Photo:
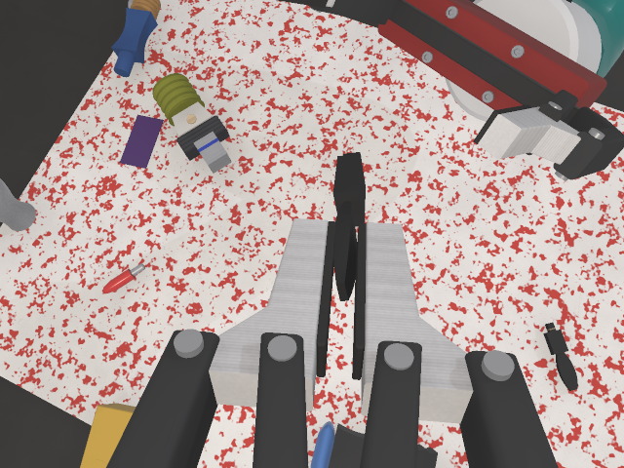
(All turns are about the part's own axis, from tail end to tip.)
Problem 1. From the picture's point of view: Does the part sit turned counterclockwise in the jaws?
Yes

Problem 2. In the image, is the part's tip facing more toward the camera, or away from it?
Away

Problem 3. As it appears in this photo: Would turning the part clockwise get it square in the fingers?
Yes
